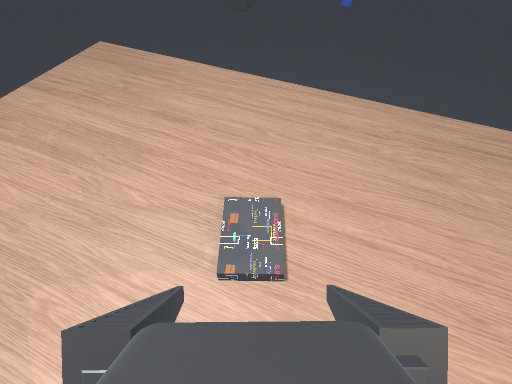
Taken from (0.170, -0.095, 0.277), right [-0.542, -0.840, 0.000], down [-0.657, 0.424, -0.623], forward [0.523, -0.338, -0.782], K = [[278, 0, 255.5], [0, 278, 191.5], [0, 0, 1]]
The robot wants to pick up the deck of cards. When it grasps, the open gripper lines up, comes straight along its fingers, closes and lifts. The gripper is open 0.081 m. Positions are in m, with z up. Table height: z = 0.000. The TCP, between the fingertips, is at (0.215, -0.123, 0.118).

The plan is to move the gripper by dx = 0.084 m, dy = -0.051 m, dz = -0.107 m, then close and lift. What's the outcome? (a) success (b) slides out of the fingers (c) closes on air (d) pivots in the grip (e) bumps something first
a

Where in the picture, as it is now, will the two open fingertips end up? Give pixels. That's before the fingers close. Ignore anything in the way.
(215, 236) and (289, 235)

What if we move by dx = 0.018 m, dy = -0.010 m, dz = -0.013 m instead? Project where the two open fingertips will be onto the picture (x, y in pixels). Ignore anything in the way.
(190, 268) and (315, 267)

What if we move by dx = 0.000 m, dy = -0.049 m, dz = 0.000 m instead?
(256, 251) and (385, 250)
